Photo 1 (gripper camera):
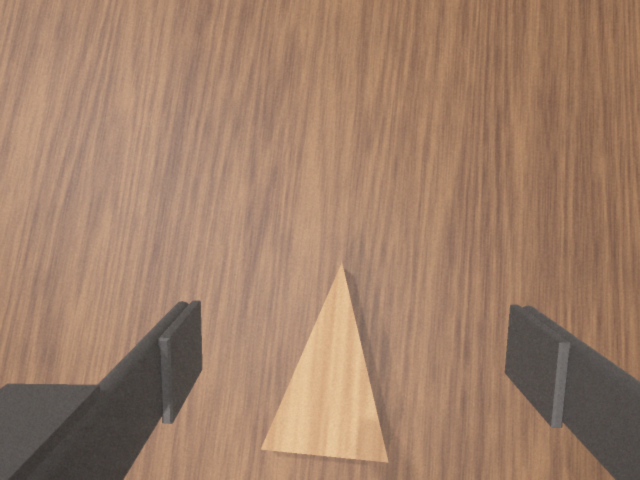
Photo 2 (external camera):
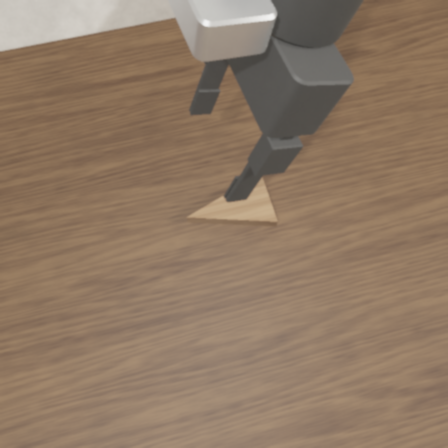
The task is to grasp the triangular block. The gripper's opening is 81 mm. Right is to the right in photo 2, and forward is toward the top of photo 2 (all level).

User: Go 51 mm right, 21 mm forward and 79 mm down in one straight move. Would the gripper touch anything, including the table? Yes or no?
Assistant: No
